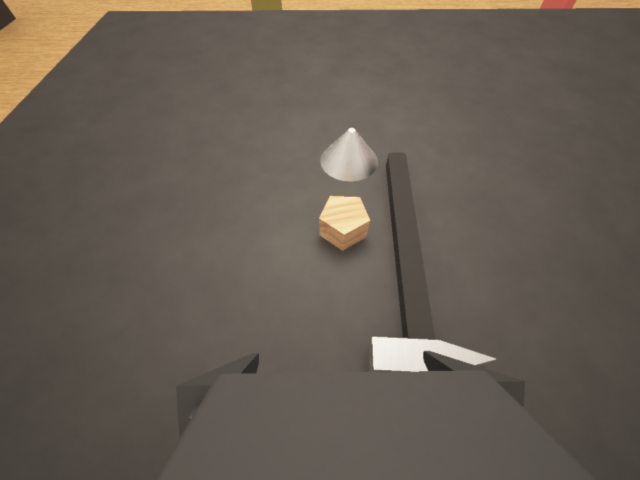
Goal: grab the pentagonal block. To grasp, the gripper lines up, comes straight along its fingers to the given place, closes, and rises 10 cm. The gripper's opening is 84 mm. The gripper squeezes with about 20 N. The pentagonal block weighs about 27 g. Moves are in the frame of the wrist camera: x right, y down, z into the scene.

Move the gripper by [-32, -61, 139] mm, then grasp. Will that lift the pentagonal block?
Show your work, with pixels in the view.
Open fingertips: [254, 238] and [341, 237]
Their height above the table: 15 mm
Way in: a finger hits the pentagonal block at [343, 236].
Answer: No

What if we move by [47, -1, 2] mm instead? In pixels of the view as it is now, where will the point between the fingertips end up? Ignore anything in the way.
[432, 353]

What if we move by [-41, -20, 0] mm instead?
[261, 318]
